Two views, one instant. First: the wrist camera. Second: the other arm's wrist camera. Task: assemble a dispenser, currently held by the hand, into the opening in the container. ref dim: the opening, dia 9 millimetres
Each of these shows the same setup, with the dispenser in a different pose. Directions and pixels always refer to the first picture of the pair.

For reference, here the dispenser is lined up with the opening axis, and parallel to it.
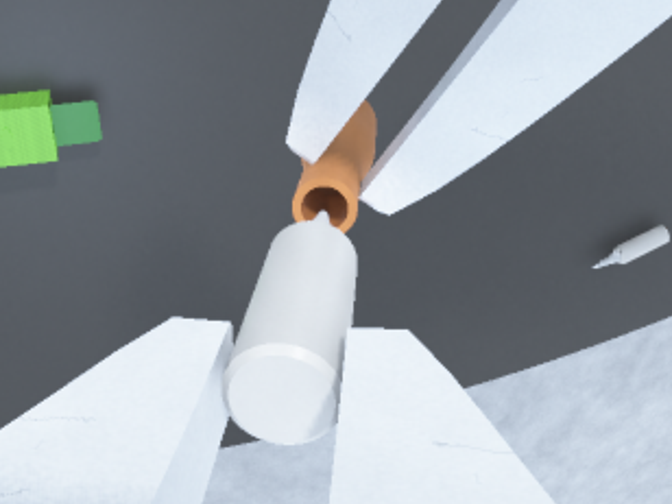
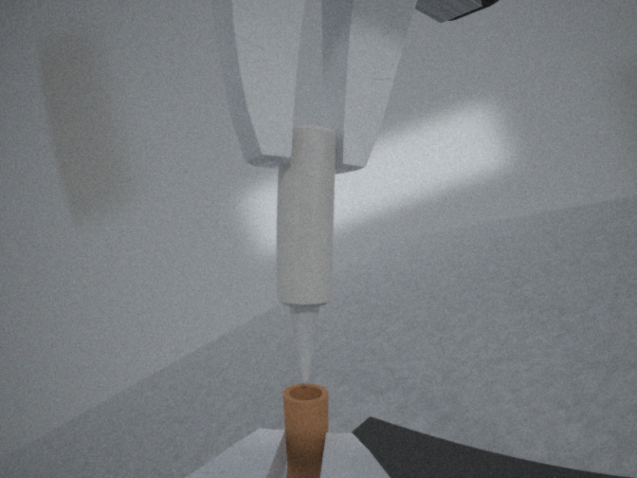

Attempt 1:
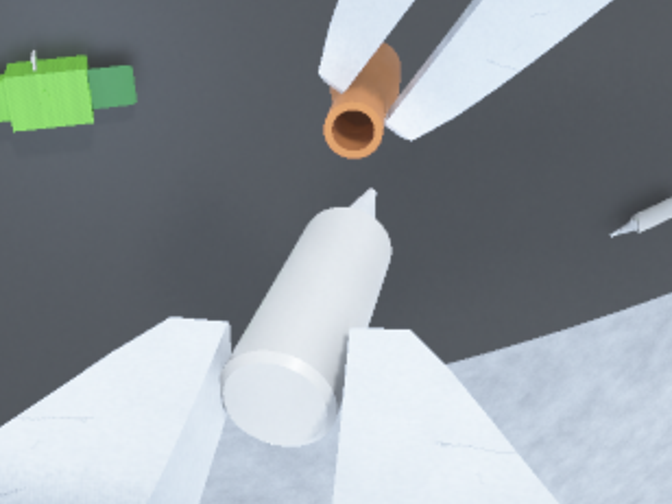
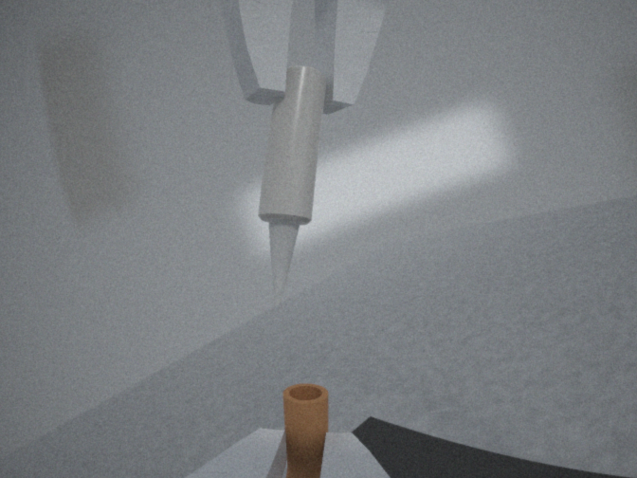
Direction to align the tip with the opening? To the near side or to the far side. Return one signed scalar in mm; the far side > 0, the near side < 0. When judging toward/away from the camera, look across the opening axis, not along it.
-4.3

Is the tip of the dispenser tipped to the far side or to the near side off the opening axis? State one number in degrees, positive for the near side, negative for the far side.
5

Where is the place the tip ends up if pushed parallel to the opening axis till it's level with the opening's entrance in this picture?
x=377, y=155

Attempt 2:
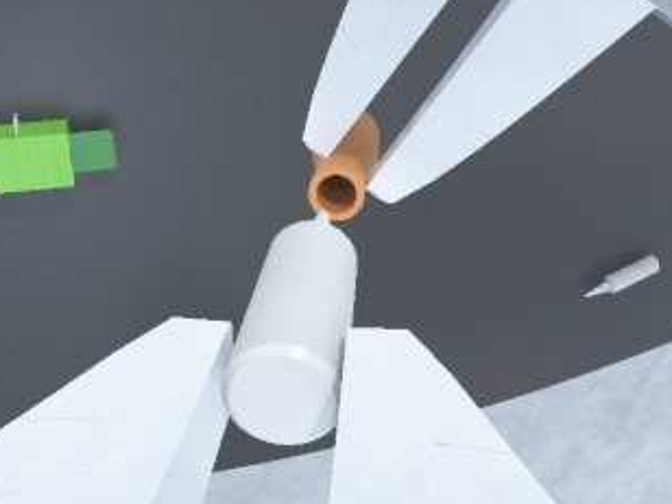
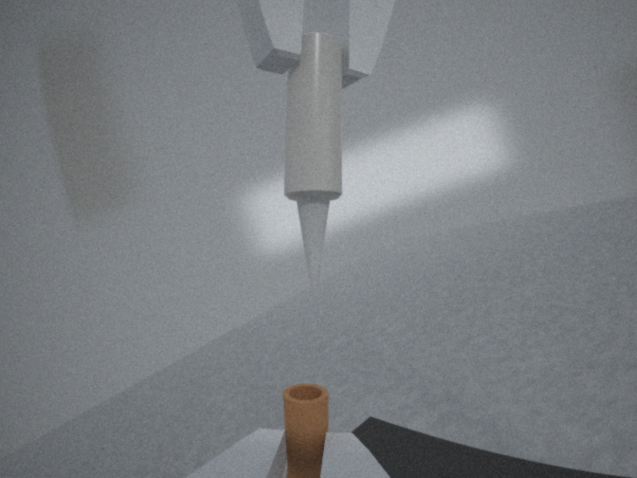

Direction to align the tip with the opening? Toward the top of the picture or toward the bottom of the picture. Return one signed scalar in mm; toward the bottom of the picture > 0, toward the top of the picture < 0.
3.7

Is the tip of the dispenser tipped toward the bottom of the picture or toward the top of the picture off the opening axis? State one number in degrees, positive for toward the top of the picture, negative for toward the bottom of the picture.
4

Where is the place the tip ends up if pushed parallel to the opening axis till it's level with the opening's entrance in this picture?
x=333, y=178

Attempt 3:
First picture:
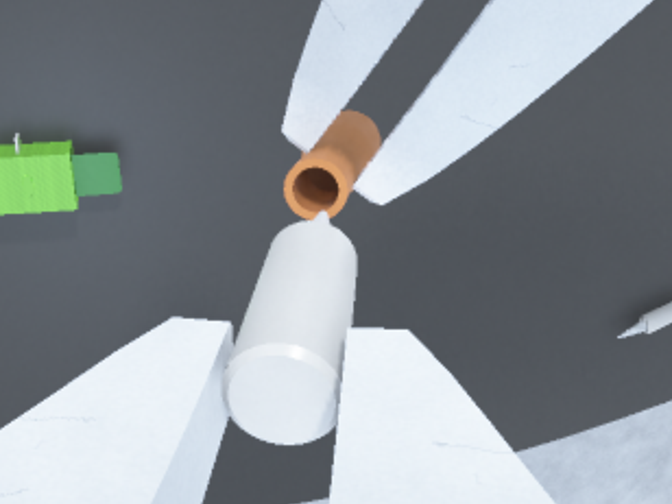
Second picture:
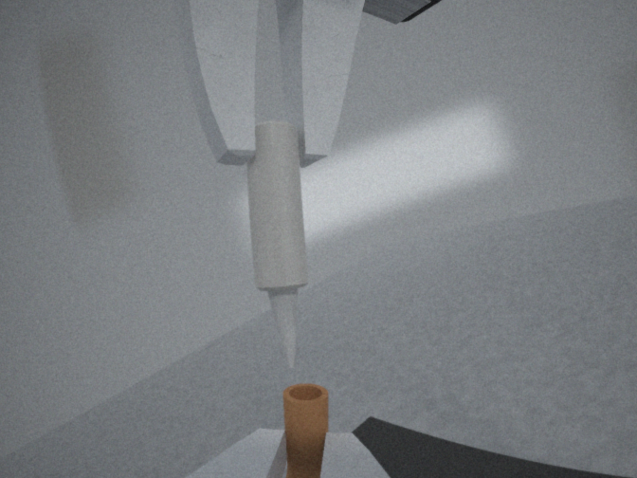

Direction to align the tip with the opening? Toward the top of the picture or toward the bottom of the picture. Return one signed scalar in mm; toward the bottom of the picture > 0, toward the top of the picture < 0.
-3.5

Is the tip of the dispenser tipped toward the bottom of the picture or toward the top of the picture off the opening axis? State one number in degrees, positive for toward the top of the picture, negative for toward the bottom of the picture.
7

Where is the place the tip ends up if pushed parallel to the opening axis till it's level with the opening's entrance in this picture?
x=327, y=207

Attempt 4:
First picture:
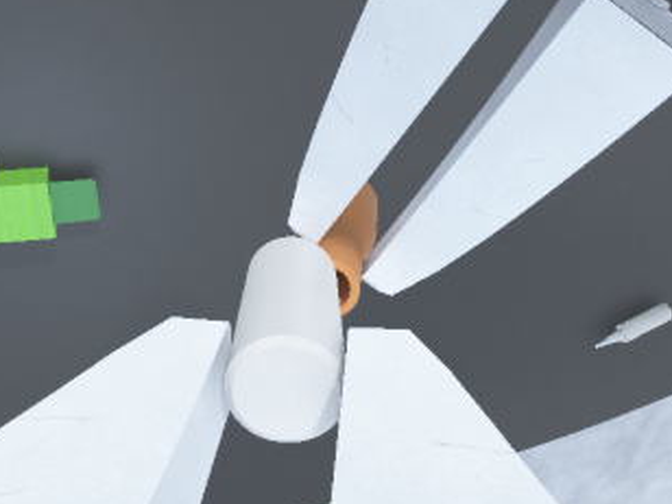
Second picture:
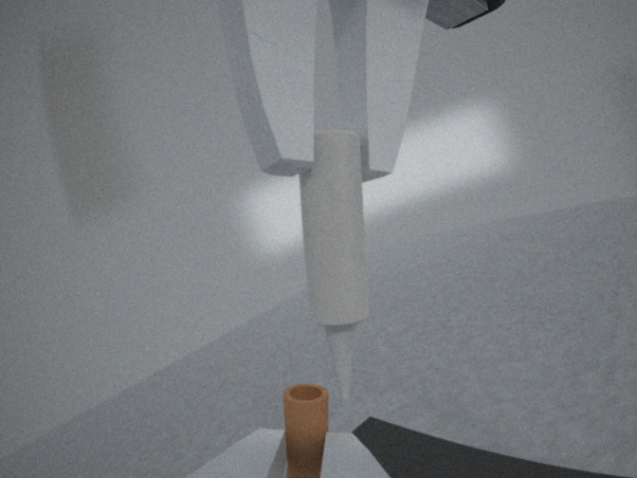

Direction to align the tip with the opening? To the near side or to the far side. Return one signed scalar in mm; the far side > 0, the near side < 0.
7.9

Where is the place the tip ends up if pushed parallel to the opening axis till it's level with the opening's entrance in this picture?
x=294, y=238

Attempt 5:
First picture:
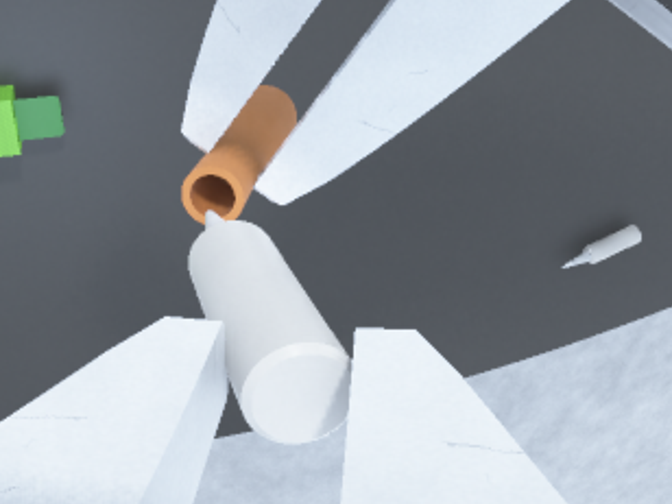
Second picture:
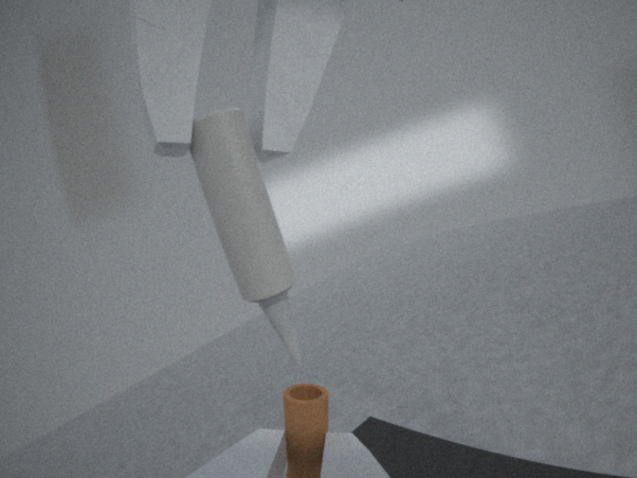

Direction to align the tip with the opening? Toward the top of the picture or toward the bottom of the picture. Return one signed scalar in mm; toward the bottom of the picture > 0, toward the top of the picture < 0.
-0.6

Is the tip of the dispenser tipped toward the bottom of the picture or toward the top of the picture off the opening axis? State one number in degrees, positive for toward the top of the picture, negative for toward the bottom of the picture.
1

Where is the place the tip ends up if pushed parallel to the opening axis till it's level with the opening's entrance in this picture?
x=219, y=199
